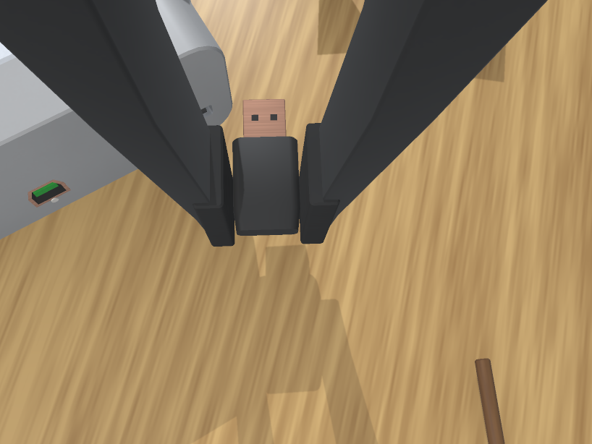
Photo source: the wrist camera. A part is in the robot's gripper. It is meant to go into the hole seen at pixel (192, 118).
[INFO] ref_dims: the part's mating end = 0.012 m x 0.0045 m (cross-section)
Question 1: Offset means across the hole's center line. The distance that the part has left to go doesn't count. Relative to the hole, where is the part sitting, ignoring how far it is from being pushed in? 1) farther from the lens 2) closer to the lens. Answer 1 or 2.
1
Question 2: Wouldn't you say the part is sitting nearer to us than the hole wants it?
No
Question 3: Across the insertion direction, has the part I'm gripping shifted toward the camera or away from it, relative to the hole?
It has shifted away from the camera.
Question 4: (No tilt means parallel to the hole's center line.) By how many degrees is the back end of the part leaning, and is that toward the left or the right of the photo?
29°, toward the left.
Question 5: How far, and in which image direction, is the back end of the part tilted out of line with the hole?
29° to the left
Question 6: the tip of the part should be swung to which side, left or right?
left
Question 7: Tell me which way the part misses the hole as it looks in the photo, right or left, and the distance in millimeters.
Right, 19.7 millimeters
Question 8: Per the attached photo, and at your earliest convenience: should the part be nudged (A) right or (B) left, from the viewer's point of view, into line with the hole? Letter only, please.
B
